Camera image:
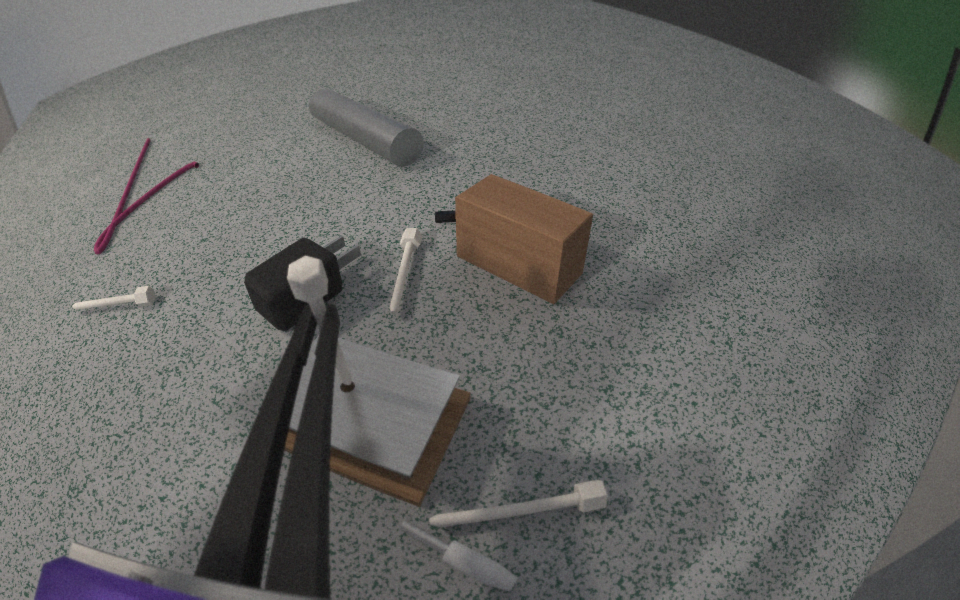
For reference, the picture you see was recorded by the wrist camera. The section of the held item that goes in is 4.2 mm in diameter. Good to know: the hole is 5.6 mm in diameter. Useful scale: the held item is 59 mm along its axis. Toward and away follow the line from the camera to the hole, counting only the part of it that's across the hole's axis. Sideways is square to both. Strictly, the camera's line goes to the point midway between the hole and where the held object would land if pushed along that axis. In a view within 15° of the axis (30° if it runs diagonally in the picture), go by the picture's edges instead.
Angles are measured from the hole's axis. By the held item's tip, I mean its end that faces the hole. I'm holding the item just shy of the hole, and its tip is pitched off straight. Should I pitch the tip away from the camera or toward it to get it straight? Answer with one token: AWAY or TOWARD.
TOWARD

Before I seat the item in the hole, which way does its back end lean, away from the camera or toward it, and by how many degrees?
Toward the camera, by 4.6 degrees.
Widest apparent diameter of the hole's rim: 15 px
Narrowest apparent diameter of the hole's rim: 12 px
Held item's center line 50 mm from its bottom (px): (312, 290)
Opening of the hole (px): (347, 386)
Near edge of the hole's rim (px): (349, 392)
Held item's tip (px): (348, 382)

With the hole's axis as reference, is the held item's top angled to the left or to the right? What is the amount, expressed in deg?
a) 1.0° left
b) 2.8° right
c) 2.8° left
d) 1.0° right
c

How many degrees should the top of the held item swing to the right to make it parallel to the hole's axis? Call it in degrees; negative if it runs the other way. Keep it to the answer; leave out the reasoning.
2.8
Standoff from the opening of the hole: 1.5 mm
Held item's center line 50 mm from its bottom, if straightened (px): (317, 279)
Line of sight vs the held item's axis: 34.5°
